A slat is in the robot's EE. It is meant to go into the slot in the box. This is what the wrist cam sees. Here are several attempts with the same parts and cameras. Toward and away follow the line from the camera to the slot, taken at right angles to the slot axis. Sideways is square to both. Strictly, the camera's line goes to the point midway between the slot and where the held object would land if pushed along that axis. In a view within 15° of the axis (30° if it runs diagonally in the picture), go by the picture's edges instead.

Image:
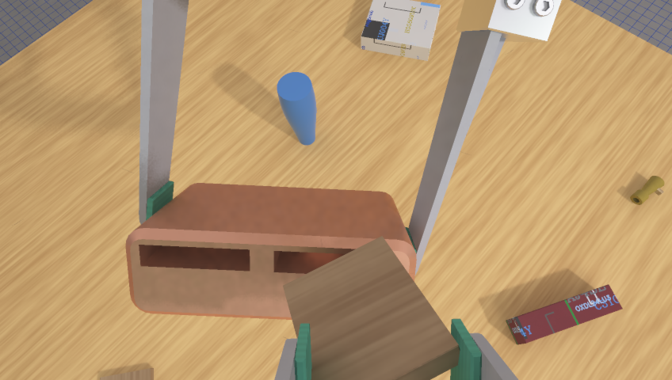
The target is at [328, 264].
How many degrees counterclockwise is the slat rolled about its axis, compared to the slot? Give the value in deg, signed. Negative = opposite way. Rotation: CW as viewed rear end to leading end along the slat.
+26
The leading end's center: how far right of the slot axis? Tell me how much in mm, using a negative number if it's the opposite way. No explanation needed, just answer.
+2.3
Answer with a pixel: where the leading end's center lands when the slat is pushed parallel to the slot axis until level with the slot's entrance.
[336, 261]
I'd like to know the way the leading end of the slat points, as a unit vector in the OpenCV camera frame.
[-0.28, -0.43, 0.86]

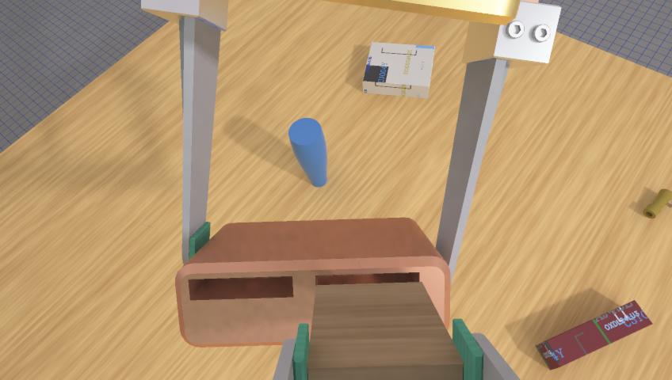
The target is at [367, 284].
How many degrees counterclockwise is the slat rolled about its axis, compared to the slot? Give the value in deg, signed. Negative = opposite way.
0
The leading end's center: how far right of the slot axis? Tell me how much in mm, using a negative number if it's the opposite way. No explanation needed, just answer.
0.0
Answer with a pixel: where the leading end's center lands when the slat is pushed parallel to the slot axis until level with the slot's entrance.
[367, 284]
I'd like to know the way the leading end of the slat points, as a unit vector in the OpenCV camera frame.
[0.00, -0.17, 0.98]

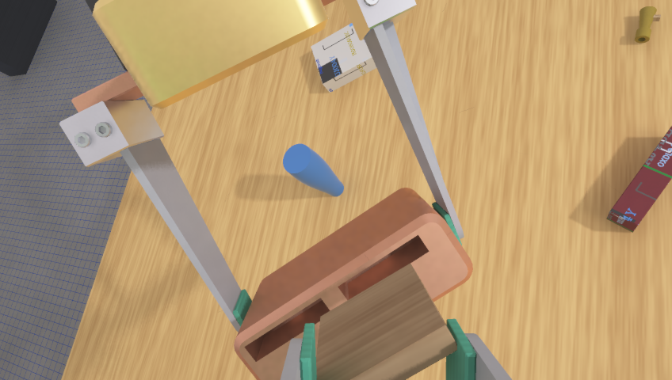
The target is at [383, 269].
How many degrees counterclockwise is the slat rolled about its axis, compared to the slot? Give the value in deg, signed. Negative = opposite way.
-2
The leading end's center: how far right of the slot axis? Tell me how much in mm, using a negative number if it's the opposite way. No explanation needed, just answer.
-6.1
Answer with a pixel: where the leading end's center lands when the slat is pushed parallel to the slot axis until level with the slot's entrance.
[366, 275]
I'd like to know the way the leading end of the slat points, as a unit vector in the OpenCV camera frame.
[0.01, -0.12, 0.99]

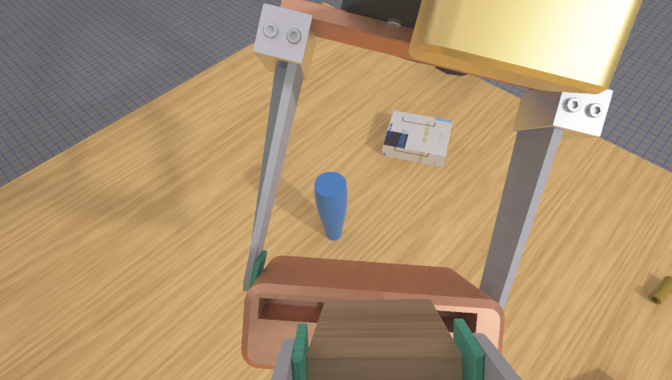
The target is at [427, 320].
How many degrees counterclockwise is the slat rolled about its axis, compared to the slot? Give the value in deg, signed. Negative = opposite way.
+6
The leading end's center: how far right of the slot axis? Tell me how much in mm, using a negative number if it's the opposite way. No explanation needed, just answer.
-12.2
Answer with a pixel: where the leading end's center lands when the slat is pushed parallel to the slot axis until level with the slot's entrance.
[373, 297]
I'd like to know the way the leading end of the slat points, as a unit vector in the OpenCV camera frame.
[0.07, -0.02, 1.00]

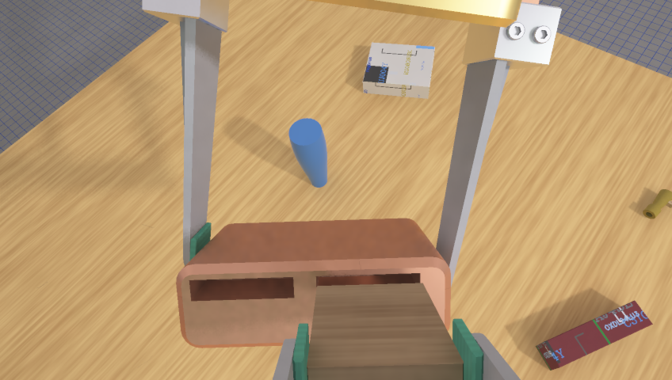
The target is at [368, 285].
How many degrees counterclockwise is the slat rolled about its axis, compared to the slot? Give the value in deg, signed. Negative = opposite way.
0
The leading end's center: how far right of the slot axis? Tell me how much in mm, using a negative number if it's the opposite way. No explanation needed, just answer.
0.0
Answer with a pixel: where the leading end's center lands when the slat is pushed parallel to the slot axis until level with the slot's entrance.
[368, 285]
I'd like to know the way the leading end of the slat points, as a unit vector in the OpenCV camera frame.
[0.01, -0.16, 0.99]

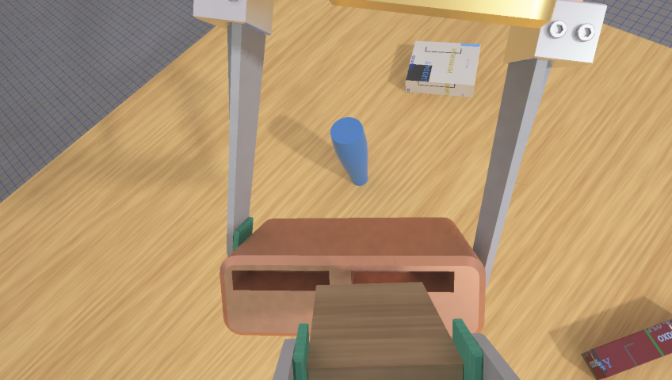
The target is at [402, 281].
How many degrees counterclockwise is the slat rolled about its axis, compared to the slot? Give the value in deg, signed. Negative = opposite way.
0
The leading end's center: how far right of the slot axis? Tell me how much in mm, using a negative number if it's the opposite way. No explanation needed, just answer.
-10.1
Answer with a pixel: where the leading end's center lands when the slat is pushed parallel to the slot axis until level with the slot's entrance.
[369, 279]
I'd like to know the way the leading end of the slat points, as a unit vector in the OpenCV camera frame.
[0.00, -0.17, 0.98]

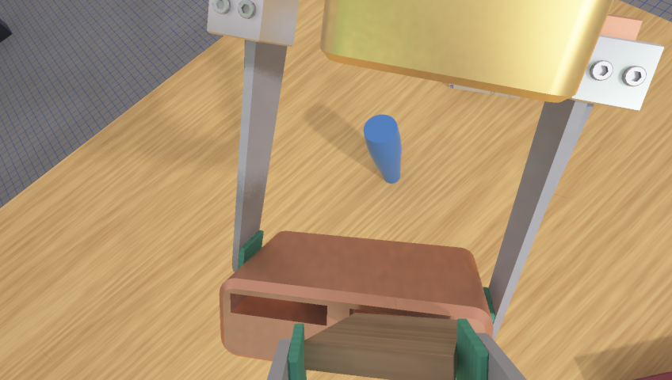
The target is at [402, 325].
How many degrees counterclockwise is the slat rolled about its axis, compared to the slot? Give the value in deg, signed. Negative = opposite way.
+6
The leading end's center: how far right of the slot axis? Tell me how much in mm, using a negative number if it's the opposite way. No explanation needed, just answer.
+1.3
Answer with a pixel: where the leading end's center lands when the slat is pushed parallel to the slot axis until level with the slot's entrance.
[407, 321]
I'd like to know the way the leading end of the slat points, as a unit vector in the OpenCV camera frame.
[0.31, 0.12, 0.94]
